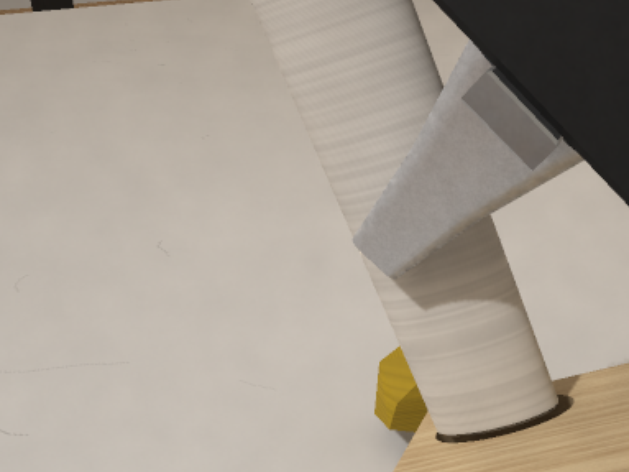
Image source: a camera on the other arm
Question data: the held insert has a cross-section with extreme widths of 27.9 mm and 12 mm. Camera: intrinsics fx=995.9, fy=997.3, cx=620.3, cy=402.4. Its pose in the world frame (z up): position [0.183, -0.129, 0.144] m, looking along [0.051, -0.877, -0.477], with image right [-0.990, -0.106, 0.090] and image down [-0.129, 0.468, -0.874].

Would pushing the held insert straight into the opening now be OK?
Yes. It's lined up and straight, so push it straight in.
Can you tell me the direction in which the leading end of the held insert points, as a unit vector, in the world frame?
[-0.38, 0.00, -0.93]
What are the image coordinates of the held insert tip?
[498, 419]
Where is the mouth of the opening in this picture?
[504, 418]
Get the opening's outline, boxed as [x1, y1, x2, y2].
[435, 394, 573, 442]
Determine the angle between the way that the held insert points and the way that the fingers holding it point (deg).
63
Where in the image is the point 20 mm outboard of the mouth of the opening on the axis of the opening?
[470, 335]
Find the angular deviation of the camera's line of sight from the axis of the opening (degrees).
67
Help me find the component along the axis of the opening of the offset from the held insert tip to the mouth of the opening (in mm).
0.2
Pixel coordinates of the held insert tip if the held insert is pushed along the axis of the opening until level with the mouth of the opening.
[499, 420]
